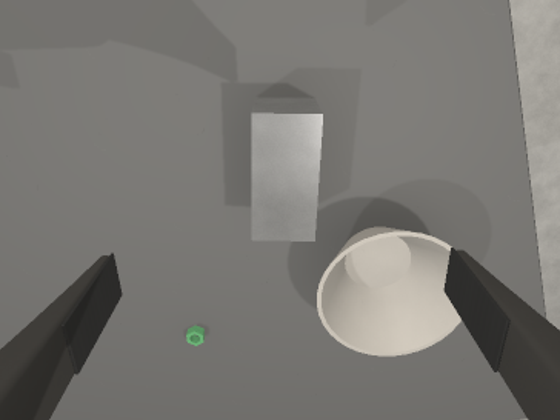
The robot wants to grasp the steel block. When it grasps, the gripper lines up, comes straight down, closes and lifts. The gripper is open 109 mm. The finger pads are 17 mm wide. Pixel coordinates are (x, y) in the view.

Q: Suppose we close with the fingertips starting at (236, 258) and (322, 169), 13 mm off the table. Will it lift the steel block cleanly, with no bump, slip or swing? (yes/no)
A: no
